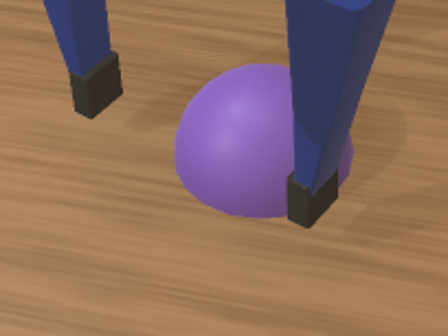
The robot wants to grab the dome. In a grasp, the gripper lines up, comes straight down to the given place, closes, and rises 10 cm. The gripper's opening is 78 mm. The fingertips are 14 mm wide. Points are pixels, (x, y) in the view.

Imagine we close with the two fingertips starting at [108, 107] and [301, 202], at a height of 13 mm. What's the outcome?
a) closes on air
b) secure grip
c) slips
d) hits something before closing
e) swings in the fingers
c
